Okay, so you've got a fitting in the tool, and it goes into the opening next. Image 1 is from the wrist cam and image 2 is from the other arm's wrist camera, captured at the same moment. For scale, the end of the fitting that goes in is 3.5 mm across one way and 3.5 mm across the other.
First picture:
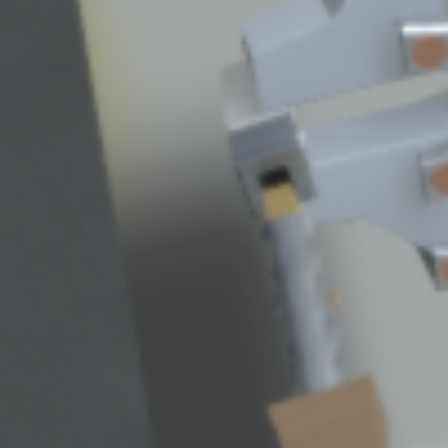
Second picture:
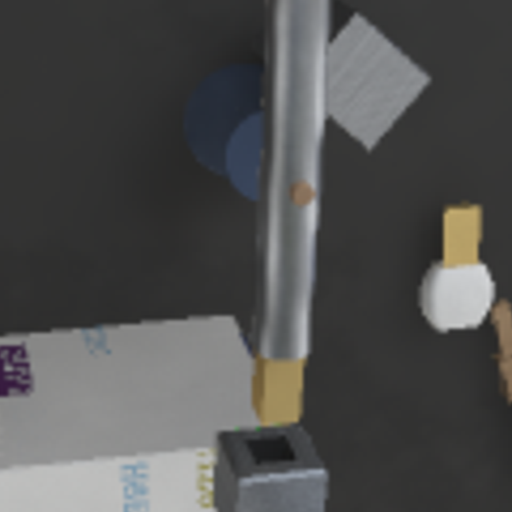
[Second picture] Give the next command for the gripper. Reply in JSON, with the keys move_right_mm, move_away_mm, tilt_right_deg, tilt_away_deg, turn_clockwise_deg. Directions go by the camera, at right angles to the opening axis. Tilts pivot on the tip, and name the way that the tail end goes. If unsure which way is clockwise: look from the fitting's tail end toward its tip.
{"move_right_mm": -0.1, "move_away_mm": 0.1, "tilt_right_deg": 0, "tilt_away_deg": 0, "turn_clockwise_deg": 0}

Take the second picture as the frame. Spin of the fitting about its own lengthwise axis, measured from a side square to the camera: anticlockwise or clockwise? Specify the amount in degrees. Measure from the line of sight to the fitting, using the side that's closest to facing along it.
Hard to tell from this view: probably between 15 deg clockwise and 32 deg anticlockwise. A closer look or another angle would help.

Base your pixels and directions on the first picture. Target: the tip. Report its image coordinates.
(280, 198)

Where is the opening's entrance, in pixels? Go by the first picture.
(276, 182)

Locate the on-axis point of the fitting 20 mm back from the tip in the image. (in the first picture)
(301, 293)

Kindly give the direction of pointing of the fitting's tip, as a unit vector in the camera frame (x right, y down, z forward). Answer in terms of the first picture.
[-0.03, -0.61, 0.79]

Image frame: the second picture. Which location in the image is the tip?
(274, 414)

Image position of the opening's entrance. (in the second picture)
(271, 449)

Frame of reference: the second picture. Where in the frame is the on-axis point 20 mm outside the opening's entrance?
(284, 253)

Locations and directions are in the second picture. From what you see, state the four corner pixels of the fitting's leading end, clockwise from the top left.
(250, 406), (287, 402), (299, 422), (261, 427)

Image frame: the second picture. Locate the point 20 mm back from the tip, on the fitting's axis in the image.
(288, 211)

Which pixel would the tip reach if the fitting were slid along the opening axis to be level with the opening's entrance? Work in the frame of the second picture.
(272, 450)

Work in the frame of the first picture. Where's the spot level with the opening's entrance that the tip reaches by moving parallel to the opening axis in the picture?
(276, 182)
